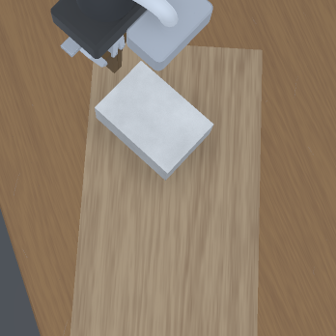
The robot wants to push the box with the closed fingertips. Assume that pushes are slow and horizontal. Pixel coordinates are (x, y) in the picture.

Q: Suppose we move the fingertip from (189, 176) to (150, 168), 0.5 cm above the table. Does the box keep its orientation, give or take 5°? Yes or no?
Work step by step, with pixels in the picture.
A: In the picture, it goes mostly left.
The center of mass is at (153, 121).
The push's line passes below the center of mass.
Pushing left, below the center of mass, turns it clockwise.
Answer: No
